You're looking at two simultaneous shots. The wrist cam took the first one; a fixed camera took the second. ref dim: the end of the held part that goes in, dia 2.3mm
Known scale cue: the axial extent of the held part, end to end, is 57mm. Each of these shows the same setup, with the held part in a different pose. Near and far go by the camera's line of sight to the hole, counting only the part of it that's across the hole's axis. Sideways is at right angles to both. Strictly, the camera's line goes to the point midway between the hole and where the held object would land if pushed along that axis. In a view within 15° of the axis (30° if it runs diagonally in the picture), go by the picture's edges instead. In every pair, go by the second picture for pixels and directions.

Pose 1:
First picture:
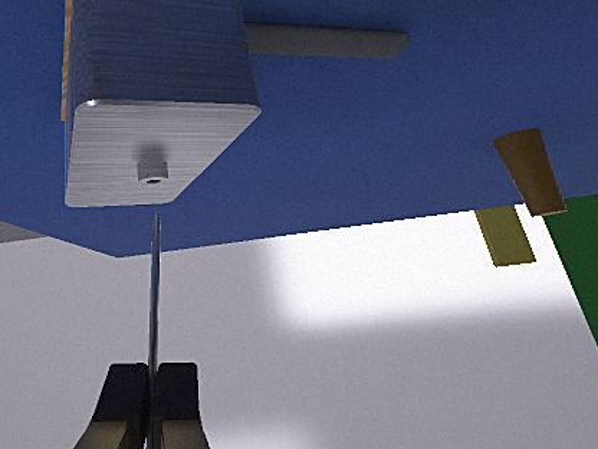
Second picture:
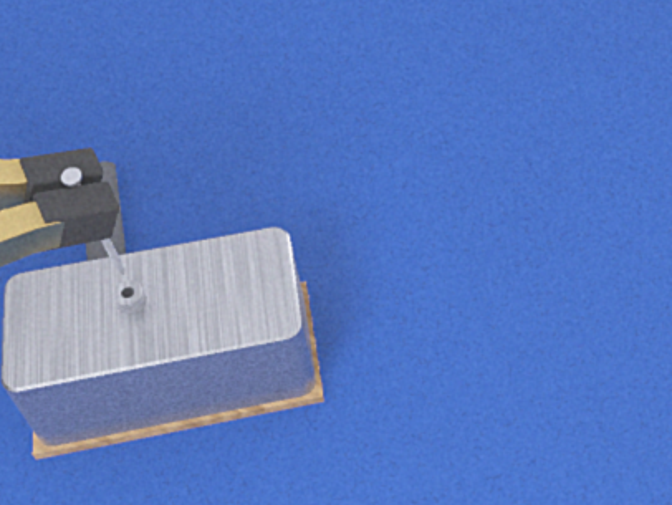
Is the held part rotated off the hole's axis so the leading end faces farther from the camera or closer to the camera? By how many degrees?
farther, 6°
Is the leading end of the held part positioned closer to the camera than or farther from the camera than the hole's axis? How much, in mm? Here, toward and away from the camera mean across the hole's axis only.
farther, 0.2 mm
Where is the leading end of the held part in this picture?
x=124, y=274
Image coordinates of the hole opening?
x=127, y=292
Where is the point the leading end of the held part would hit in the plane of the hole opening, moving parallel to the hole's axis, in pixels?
x=131, y=290
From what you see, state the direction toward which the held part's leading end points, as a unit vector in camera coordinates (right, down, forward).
[-0.01, 0.54, 0.84]

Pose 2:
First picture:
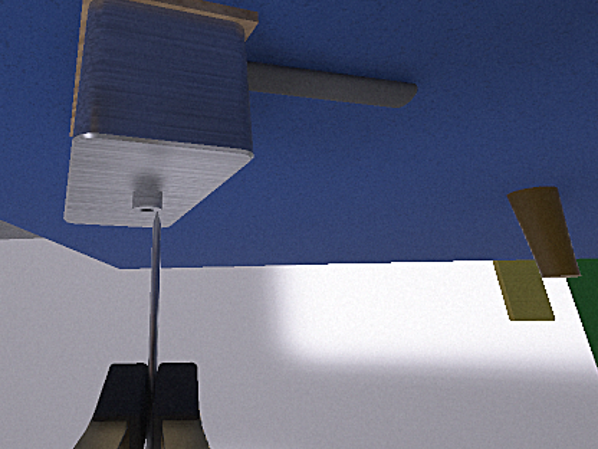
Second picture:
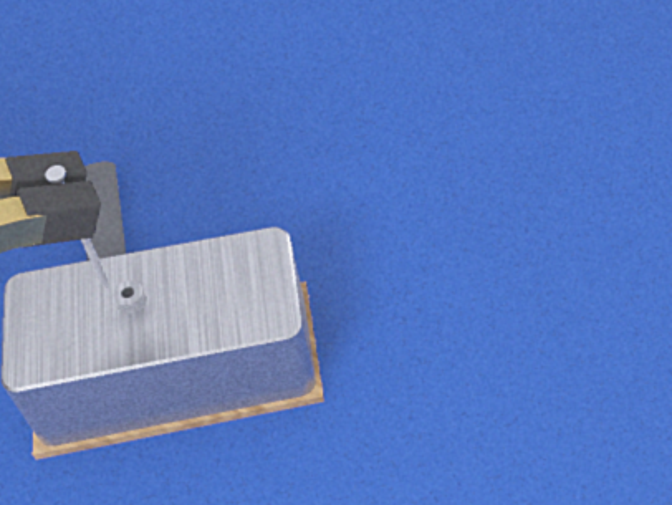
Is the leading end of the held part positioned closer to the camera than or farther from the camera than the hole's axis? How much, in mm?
farther, 3.5 mm
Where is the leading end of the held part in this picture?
x=107, y=287
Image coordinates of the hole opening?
x=127, y=292
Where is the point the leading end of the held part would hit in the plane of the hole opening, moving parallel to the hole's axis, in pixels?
x=108, y=290
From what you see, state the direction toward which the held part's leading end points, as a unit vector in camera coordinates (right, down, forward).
[0.00, 0.63, 0.78]

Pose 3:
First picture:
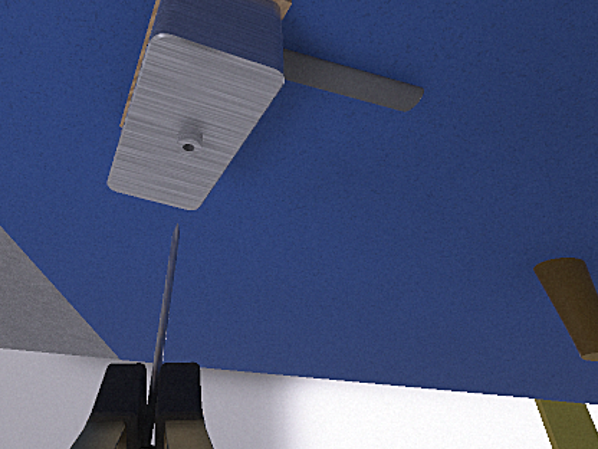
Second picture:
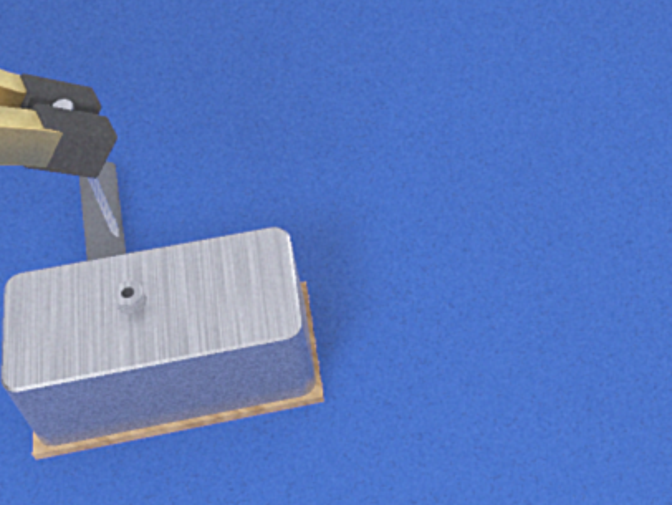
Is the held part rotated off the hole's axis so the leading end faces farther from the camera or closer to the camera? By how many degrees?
0°
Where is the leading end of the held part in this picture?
x=117, y=236
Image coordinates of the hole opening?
x=127, y=292
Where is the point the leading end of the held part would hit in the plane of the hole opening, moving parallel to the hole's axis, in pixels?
x=139, y=288
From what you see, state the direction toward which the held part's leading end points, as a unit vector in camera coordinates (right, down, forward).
[0.01, 0.63, 0.78]
